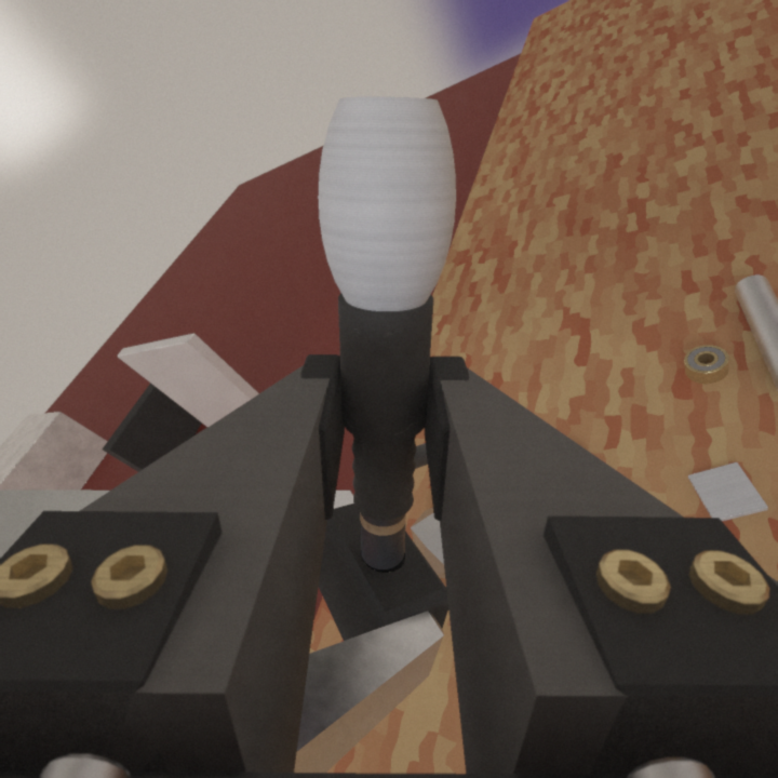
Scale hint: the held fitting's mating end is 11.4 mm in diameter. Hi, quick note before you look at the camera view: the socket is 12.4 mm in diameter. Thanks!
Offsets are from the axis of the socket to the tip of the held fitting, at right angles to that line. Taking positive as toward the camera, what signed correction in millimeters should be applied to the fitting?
-3 mm
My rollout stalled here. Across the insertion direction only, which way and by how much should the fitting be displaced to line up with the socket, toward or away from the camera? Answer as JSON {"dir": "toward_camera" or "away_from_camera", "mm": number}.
{"dir": "away_from_camera", "mm": 3}
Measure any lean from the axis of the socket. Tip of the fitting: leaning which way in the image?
Right
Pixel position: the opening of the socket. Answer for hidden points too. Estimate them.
(383, 553)
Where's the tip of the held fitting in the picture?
(382, 552)
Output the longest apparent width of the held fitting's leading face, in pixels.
41 px
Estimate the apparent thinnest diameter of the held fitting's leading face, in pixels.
32 px
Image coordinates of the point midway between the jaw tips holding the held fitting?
(384, 396)
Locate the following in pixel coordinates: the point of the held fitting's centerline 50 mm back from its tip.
(384, 387)
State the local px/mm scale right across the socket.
3.6
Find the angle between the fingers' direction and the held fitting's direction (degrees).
90°
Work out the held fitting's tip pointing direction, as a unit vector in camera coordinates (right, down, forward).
[-0.02, 0.88, 0.48]
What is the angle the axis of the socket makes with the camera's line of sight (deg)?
42°
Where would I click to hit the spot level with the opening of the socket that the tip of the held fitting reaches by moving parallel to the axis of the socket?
(380, 562)
